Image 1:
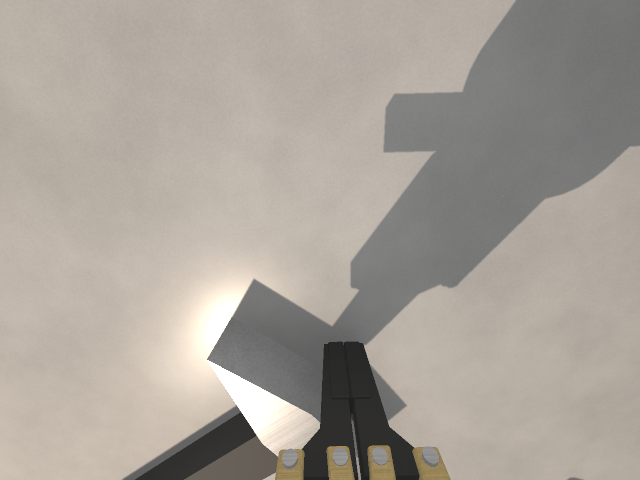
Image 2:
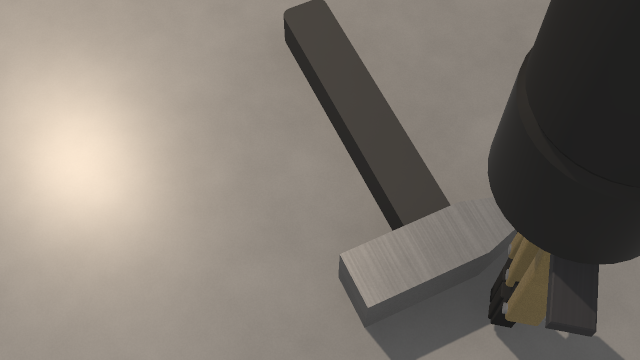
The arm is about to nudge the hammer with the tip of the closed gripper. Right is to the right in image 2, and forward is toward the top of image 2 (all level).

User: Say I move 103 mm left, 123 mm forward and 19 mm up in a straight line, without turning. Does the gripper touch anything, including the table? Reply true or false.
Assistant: true
